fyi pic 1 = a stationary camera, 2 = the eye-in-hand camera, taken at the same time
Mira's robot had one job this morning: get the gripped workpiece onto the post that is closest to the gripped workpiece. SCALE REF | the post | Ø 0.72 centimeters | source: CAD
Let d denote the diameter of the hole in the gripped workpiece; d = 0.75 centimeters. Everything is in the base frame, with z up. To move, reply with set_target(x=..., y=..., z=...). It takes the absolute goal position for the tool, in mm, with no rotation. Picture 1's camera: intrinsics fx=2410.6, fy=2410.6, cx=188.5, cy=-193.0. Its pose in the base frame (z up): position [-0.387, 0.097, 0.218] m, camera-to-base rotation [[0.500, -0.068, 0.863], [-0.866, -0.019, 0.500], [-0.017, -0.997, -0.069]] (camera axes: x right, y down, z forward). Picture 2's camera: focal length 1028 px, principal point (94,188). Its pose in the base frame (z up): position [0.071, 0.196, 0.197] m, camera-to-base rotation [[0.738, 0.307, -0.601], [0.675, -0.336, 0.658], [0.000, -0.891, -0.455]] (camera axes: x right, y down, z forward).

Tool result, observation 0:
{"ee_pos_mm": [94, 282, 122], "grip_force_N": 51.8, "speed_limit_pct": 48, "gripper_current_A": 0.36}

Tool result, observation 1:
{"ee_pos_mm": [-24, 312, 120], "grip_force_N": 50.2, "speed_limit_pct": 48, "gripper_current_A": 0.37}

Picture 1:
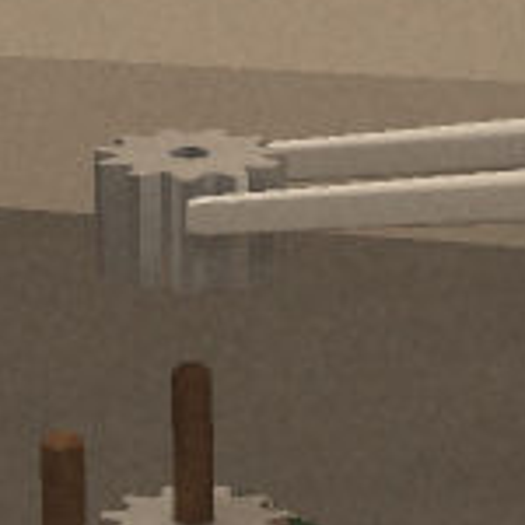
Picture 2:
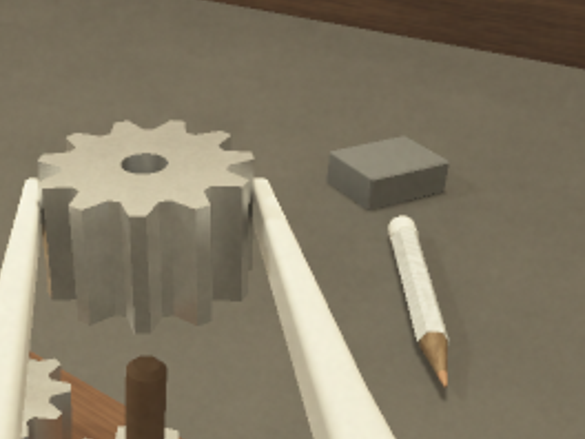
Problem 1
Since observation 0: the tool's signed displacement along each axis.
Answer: [-118, 30, -2]
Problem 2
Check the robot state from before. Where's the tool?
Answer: [-24, 312, 120]
